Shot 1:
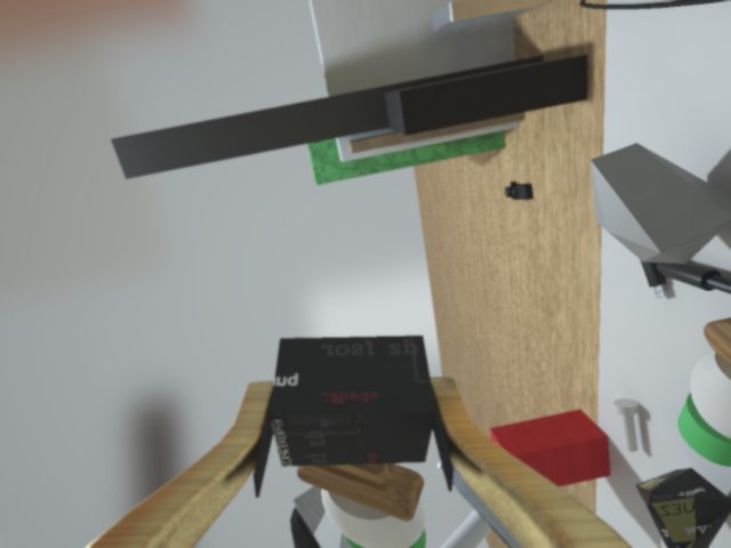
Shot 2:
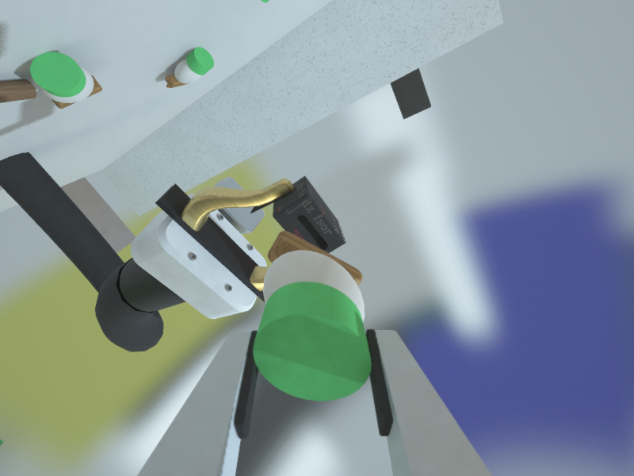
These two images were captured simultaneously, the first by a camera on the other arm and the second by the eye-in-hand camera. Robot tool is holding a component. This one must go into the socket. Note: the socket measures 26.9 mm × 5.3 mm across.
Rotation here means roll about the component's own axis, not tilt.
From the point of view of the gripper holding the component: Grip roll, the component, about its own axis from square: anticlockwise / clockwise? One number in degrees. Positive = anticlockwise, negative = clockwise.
-30
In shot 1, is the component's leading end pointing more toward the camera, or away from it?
Toward
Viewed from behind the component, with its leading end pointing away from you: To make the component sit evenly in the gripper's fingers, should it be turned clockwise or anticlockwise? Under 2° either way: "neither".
Anticlockwise
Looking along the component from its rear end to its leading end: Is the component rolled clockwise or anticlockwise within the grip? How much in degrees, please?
Clockwise, 30°
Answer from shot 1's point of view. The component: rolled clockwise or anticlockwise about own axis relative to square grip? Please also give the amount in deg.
Anticlockwise, 30°
